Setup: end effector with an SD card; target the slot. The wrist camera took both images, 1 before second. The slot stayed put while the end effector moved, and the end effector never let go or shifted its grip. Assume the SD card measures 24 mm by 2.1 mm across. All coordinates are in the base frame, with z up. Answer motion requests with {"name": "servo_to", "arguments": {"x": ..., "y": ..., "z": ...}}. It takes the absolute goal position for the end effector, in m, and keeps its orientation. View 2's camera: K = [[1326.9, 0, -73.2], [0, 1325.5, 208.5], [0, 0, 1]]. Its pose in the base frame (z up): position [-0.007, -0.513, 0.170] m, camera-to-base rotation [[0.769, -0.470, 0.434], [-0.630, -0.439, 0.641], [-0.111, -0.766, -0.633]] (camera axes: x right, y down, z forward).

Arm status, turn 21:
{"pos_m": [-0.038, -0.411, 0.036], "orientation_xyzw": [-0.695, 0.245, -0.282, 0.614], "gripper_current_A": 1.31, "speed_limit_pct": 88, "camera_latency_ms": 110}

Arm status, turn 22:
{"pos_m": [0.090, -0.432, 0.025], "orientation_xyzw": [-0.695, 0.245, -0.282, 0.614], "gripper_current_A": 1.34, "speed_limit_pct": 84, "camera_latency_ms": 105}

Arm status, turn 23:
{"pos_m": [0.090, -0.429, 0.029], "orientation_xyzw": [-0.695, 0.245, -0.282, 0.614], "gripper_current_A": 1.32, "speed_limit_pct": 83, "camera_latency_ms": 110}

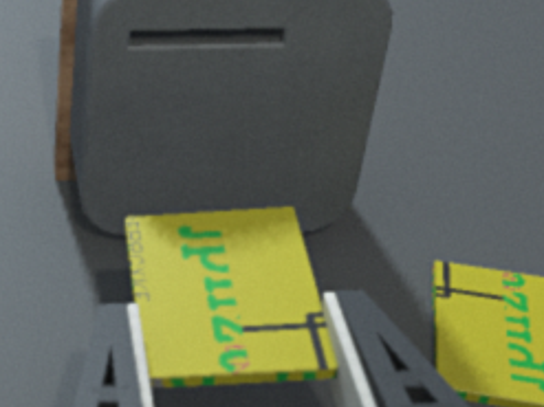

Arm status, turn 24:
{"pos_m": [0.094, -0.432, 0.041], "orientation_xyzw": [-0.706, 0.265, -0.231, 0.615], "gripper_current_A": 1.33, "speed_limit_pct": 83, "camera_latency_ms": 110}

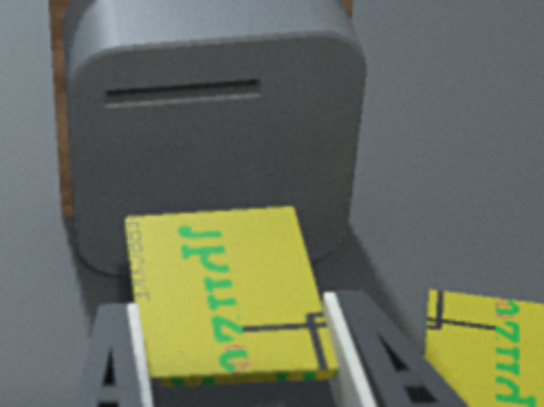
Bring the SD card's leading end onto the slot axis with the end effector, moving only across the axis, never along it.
{"name": "servo_to", "arguments": {"x": 0.094, "y": -0.432, "z": 0.041}}
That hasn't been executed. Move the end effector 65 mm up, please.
{"name": "servo_to", "arguments": {"x": 0.094, "y": -0.432, "z": 0.106}}
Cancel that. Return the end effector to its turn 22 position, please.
{"name": "servo_to", "arguments": {"x": 0.090, "y": -0.432, "z": 0.025}}
